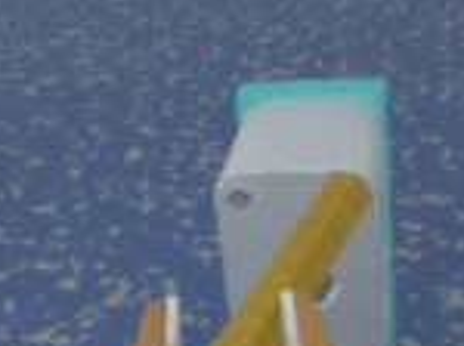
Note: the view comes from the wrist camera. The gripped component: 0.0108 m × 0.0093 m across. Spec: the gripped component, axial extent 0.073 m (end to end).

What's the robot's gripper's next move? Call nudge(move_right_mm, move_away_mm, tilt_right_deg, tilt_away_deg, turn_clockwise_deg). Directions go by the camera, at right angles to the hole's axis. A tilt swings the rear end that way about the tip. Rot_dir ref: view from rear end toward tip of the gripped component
nudge(-4.4, 26.2, 13, -3, -1)
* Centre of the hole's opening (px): (310, 287)
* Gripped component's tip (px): (347, 194)
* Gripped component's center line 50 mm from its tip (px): (257, 332)
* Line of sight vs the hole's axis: 32°
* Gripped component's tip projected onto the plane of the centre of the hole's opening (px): (348, 184)
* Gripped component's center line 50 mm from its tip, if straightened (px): (326, 335)
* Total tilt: 13°
